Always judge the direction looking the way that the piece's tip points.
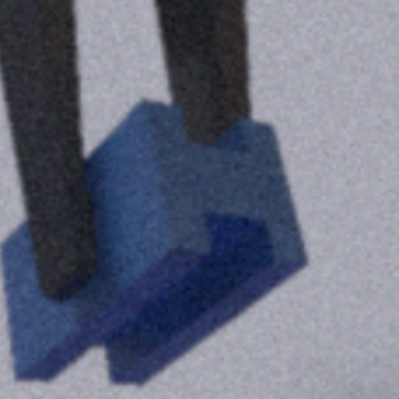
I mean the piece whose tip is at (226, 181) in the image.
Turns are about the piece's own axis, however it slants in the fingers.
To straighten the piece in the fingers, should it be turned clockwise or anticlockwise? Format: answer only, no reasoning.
Anticlockwise

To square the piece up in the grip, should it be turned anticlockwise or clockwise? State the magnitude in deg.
4 deg anticlockwise
